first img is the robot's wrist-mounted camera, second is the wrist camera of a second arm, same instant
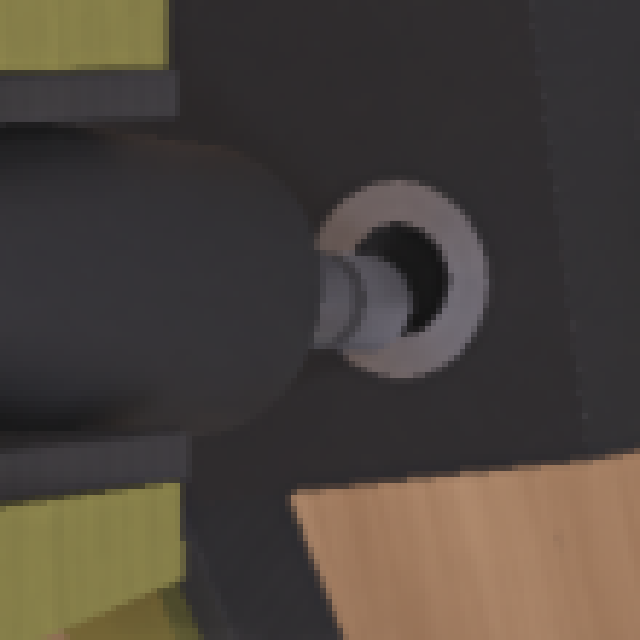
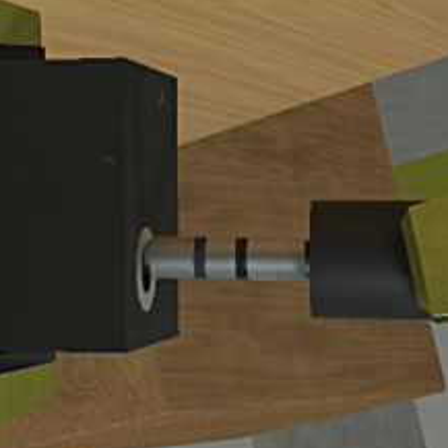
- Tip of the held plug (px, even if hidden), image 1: (372, 304)
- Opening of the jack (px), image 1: (398, 279)
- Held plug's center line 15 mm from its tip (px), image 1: (178, 288)
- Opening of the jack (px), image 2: (146, 269)
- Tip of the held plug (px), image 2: (146, 257)
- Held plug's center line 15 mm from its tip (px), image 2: (323, 259)
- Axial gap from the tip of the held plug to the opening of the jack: 0 mm
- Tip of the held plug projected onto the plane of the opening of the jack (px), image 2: (143, 257)
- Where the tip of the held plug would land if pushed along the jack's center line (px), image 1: (375, 304)
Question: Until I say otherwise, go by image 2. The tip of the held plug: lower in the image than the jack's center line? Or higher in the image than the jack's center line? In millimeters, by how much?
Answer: 1 mm higher
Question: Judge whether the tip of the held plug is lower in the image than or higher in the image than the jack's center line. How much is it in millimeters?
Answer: 1 mm higher
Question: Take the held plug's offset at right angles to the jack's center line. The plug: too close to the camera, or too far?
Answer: Too close
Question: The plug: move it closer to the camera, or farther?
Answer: Farther
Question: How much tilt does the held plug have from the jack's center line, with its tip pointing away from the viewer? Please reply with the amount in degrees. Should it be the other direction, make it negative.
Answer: -5
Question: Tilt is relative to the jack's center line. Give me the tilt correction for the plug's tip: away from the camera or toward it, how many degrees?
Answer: Away from the camera, 5°
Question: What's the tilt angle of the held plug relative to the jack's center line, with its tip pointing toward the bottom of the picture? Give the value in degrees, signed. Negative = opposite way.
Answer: 0
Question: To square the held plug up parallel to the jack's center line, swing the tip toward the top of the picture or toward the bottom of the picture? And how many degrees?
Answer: 0°
